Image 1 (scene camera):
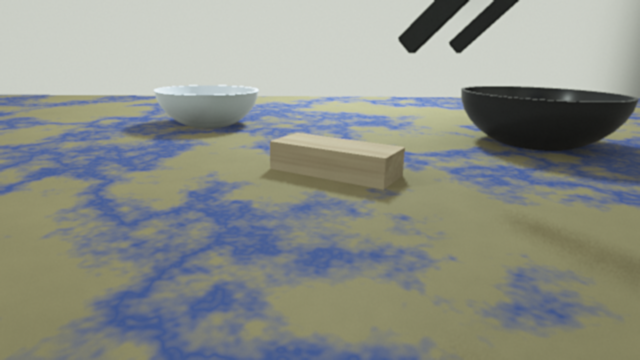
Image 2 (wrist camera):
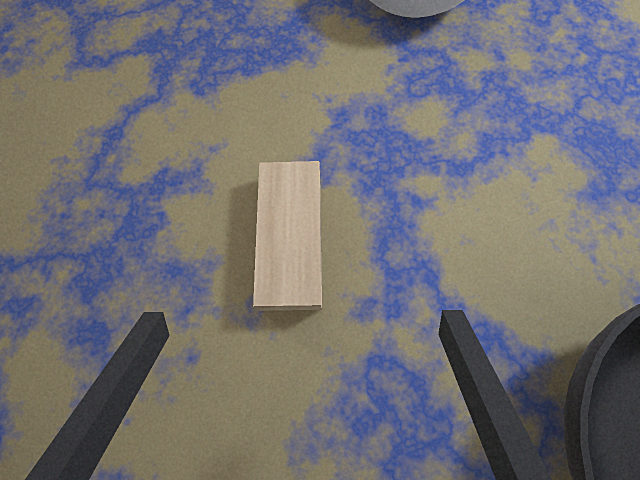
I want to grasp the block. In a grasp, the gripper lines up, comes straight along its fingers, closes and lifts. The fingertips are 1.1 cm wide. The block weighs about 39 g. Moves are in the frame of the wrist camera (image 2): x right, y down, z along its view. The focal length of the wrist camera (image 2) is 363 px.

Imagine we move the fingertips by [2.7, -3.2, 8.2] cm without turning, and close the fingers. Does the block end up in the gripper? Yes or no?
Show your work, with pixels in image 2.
Open fingertips: [273, 235] and [438, 233]
Their height above the table: 1.6 cm
Way in: a finger hits the block at [271, 251].
Answer: No
